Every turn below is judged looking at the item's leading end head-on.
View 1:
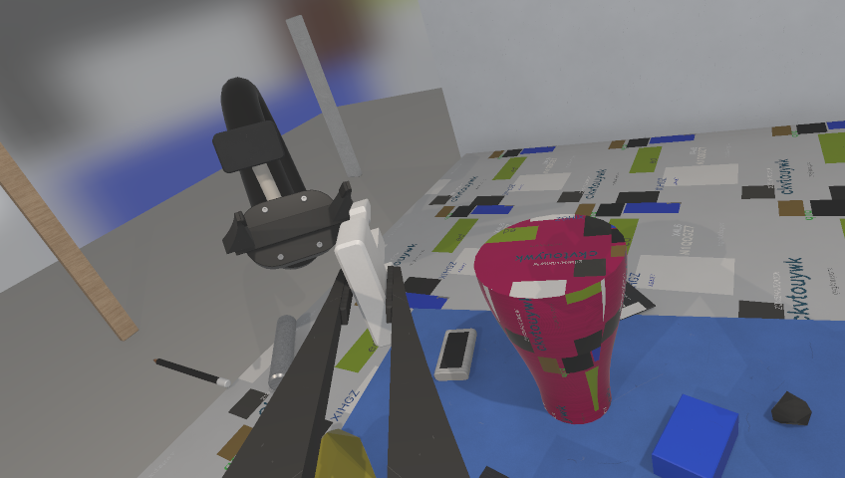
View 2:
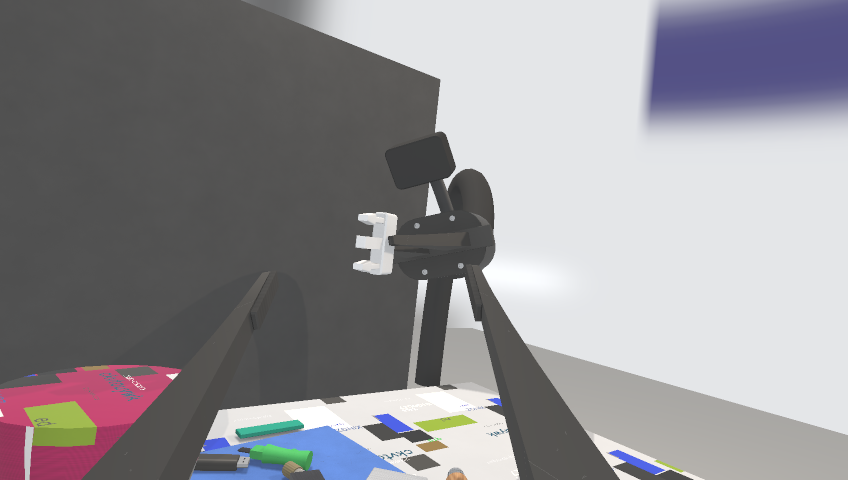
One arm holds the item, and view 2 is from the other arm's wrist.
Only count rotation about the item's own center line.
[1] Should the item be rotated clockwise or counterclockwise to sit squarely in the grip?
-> counterclockwise

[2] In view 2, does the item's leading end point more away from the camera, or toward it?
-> toward

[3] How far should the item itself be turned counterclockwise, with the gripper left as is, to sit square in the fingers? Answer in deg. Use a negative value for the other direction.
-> 16
